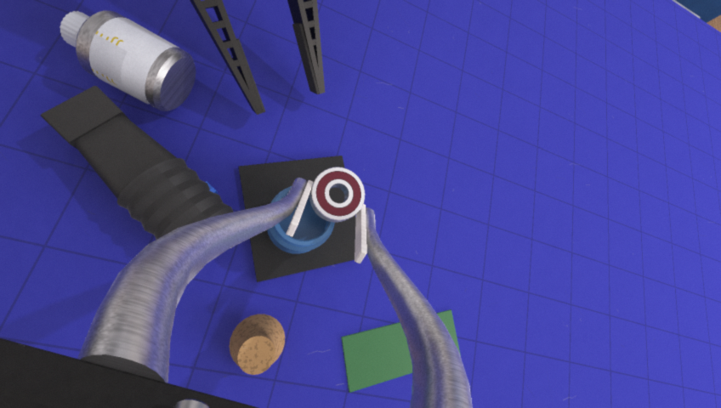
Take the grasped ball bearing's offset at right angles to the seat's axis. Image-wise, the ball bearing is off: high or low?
High
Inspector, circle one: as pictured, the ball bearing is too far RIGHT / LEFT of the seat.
Right
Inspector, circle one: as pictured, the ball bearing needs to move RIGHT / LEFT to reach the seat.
Left
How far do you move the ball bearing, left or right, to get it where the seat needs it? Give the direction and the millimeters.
13 mm left
